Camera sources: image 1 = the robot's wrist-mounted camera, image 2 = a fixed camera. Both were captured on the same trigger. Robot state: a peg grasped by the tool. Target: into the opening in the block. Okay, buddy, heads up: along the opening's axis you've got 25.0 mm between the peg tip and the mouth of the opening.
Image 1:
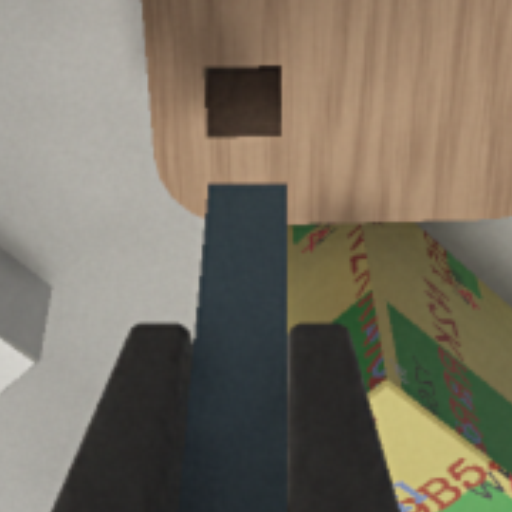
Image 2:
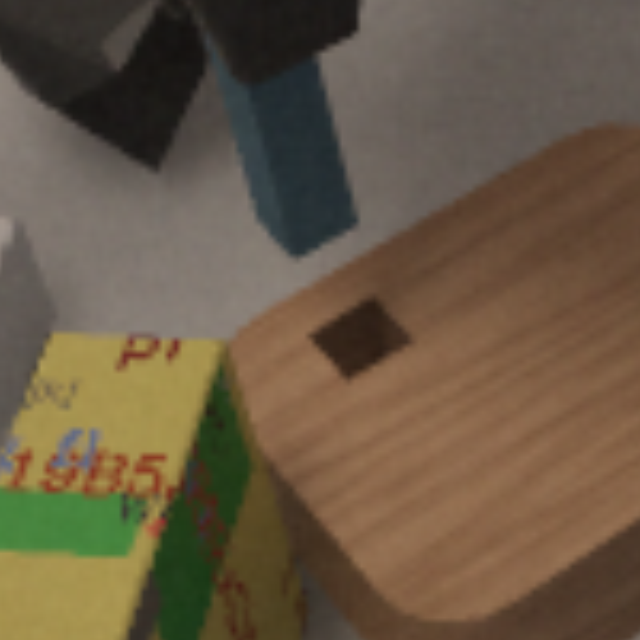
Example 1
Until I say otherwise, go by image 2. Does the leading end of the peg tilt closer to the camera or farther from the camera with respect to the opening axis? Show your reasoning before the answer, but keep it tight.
Leading end at (308, 223)
20 mm back along its center line: (277, 108)
If it were straight, that would be at (279, 113)
The difference has a component of 5.1 px farther from the camera
At about 5.47 px/mm, that's 5.1 / 5.47 = 0.9 mm
Its tail end leans asin(0.9 / 20) = 3° that way, so its leading end points closer to the camera
Final answer: Closer
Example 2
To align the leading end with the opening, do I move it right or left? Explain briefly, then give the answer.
Leading end at (308, 223), opening at (360, 337)
Gap along the axis ≈ 25.0 mm
Pushed straight in, it lands at (341, 349)
Its miss has a component of 21.0 px left
Scale that way ≈ 7.5 px/mm
Offset = 21.0 / 7.5 = 2.8 mm
Final answer: Right
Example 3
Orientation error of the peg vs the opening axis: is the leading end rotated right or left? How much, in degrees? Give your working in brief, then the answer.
Leading end at (308, 223)
20 mm back along its center line: (277, 108)
If it were straight, that would be at (279, 113)
The difference has a component of 0.3 px left
At about 8.18 px/mm, that's 0.3 / 8.18 = 0.0 mm
Its tail end leans asin(0.0 / 20) = 0° that way
Final answer: 0°
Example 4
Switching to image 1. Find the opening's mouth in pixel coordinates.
(243, 102)
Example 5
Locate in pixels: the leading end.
(248, 217)
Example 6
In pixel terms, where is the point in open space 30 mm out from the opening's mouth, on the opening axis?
(248, 218)
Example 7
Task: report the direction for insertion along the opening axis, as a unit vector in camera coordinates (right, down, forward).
[-0.04, -0.66, 0.75]
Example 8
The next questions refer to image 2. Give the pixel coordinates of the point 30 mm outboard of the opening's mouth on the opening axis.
(321, 185)
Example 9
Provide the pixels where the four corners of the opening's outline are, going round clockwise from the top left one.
(306, 334), (373, 295), (414, 340), (347, 381)
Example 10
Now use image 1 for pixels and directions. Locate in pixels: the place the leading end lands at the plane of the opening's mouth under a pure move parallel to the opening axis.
(244, 122)
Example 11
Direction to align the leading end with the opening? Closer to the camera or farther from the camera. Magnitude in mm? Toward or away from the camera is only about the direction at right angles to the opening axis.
3.0 mm closer
